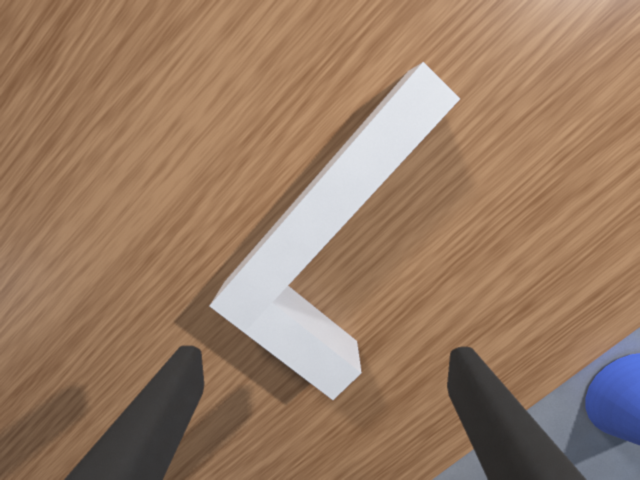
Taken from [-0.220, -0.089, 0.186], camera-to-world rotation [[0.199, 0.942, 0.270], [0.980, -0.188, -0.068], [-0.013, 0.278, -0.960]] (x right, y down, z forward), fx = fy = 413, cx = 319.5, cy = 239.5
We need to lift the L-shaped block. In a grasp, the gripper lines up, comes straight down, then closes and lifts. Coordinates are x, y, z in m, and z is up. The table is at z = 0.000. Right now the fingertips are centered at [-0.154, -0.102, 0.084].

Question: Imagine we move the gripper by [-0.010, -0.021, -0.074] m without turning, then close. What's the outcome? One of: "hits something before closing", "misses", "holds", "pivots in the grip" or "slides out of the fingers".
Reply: holds

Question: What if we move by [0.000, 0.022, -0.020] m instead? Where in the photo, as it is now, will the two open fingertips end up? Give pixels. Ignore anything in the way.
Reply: [284, 321] and [498, 322]

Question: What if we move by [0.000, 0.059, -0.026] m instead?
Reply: [394, 293] and [603, 294]

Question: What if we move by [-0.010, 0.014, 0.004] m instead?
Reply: [239, 334] and [501, 336]

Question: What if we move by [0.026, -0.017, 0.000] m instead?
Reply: [172, 450] and [401, 452]
